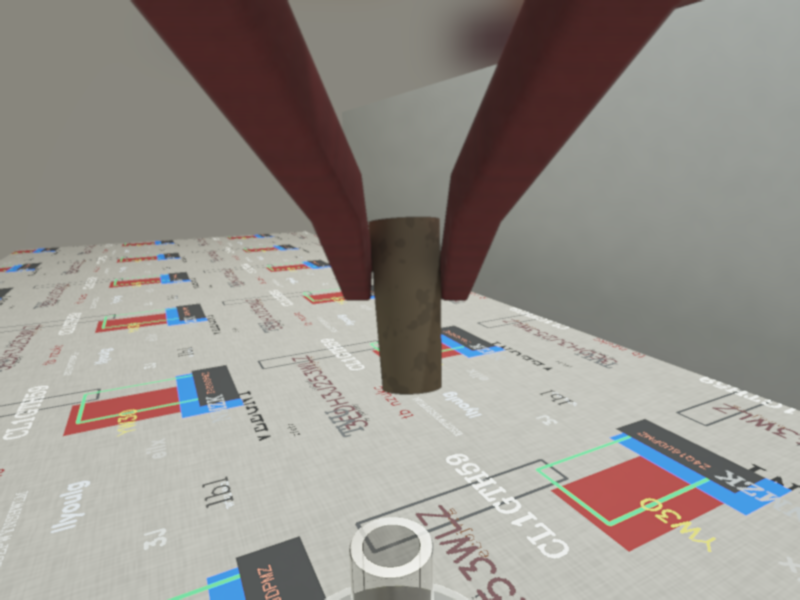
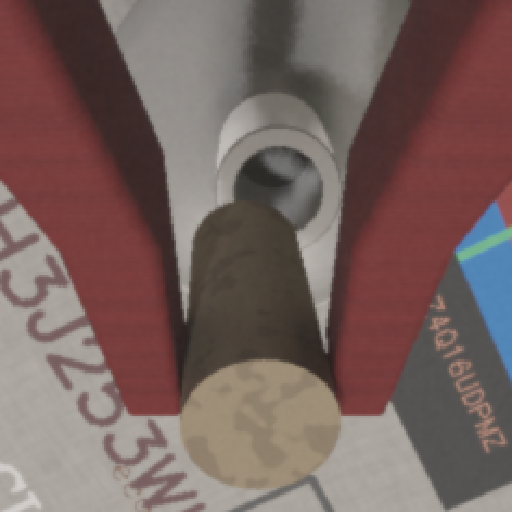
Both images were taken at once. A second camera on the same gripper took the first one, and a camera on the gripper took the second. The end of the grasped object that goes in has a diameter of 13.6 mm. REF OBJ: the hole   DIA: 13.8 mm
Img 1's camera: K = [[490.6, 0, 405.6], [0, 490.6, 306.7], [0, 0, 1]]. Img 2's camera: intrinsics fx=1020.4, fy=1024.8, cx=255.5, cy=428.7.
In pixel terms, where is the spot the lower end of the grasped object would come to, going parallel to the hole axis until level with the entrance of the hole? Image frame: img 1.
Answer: (413, 553)
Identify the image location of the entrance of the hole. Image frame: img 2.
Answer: (278, 191)
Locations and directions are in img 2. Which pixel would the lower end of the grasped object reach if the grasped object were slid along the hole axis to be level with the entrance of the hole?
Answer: (245, 174)
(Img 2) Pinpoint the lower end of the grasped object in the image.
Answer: (245, 250)
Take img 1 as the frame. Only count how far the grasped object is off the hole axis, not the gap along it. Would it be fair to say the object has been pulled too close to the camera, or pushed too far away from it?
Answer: pulled
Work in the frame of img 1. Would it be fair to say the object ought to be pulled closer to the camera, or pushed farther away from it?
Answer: pushed
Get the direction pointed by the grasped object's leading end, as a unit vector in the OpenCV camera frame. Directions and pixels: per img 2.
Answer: [-0.05, -0.60, 0.80]
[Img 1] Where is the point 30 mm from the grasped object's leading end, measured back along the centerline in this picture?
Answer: (404, 240)
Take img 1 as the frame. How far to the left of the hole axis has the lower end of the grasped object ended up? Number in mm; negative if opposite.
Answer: -5
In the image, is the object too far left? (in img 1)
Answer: No
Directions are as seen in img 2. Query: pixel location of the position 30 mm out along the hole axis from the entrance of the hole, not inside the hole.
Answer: (285, 245)
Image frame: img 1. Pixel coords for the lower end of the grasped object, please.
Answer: (412, 387)
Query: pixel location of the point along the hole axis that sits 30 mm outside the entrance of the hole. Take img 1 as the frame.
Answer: (389, 429)
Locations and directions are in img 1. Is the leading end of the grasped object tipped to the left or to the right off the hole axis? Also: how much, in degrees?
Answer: right, 2°
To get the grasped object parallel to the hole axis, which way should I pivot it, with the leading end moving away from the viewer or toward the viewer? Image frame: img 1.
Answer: away
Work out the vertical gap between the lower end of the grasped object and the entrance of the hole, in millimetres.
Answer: 41 mm
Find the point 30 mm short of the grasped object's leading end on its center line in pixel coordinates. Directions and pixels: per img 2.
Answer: (258, 401)
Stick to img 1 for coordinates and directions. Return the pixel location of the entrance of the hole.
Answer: (391, 544)
